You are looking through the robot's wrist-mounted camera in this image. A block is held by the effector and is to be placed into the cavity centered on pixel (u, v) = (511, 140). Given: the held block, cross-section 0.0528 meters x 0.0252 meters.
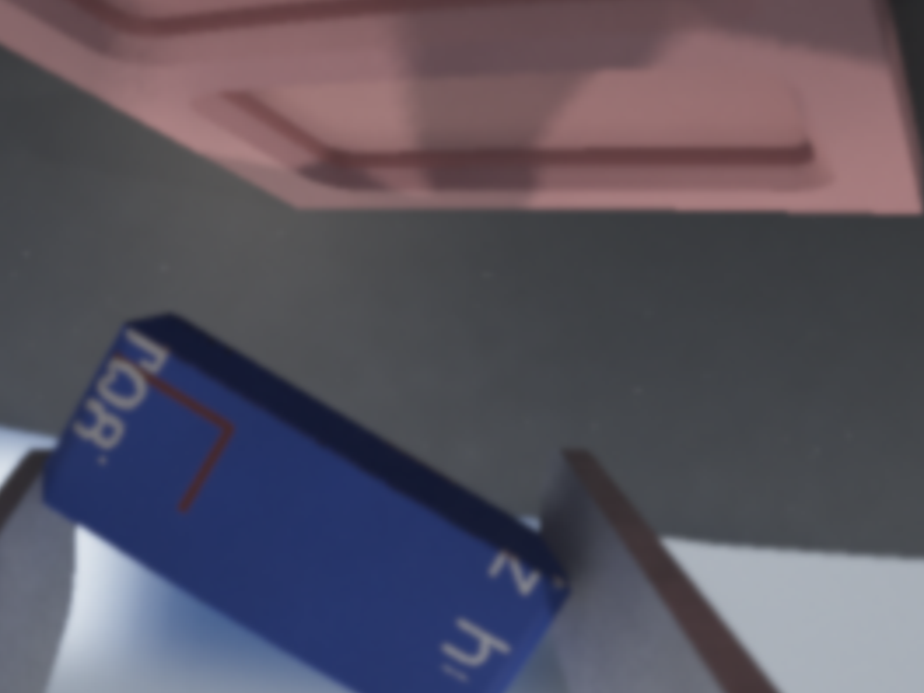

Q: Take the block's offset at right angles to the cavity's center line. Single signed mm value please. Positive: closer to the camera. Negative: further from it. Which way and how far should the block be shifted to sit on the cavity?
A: 22.9

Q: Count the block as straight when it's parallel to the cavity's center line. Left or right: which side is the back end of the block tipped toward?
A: Left

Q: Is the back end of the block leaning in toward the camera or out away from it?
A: away

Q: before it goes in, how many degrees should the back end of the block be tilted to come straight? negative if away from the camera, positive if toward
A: +13°

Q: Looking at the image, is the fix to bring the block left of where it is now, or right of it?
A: The fix is to bring it right.
